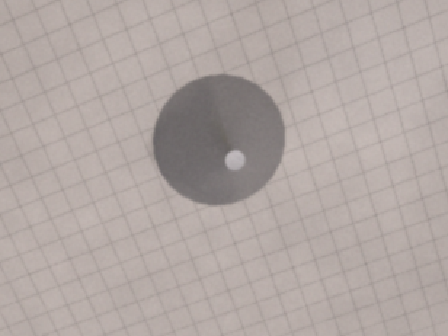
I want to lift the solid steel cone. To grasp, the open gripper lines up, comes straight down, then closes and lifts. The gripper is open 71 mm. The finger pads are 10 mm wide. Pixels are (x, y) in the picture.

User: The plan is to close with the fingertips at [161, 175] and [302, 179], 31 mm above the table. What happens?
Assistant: It slips out of the fingers as they lift.
